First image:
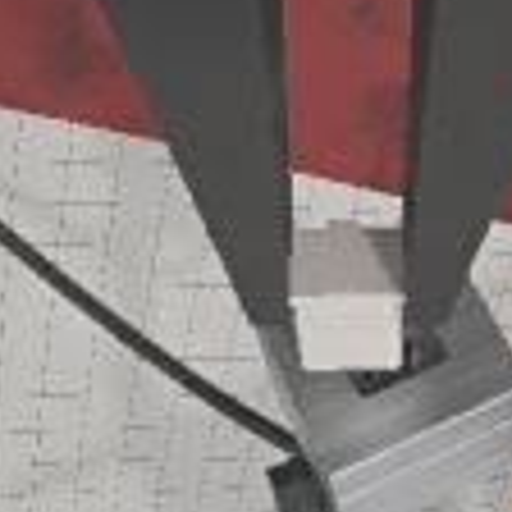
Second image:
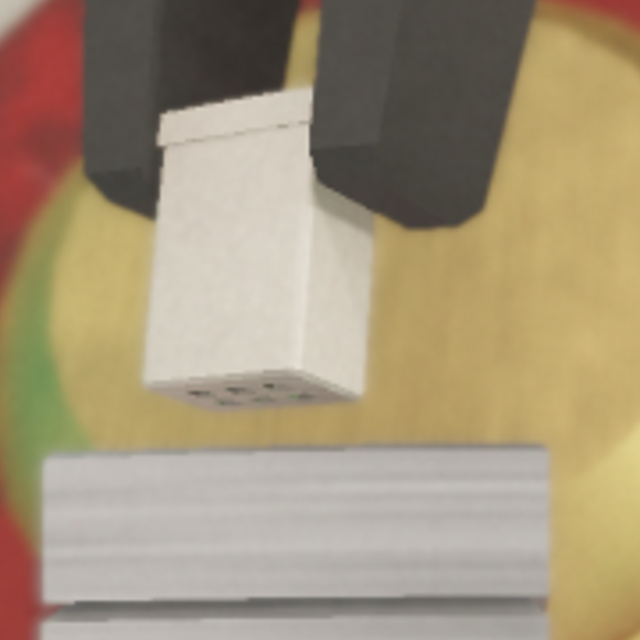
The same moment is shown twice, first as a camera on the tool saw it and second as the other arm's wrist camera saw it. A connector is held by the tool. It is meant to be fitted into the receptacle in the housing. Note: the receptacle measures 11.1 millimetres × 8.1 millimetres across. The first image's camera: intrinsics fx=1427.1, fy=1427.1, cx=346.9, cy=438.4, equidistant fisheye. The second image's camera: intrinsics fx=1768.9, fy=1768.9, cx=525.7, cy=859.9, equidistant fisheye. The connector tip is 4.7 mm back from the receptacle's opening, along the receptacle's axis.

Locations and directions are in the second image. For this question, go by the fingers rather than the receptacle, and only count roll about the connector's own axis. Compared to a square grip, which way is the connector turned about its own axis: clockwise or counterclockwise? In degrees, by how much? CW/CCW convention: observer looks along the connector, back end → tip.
0 degrees
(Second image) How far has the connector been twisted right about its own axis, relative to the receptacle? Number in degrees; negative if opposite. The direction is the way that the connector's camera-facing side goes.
-25
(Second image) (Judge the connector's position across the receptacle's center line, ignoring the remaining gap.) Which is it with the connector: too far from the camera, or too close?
Too far from the camera, 1.5 mm.
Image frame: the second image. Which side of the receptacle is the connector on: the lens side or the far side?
the far side
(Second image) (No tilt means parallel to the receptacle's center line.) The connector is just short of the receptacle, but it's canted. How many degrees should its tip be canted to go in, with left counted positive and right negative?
-3°
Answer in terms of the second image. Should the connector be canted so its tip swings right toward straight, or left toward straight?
Right
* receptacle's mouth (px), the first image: [389, 350]
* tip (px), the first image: [351, 339]
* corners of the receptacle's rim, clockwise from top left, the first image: [329, 341], [418, 301], [450, 359], [360, 401]
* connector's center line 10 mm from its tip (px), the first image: [346, 292]
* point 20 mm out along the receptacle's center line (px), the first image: [378, 266]
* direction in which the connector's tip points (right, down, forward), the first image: [0.05, 0.42, 0.91]
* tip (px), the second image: [252, 395]
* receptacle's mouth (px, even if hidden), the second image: [318, 474]
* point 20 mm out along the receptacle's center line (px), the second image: [323, 127]
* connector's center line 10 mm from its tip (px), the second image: [266, 225]
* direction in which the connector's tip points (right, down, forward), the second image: [-0.05, 1.00, 0.04]
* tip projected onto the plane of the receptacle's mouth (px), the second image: [251, 478]
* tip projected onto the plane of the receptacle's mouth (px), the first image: [354, 357]
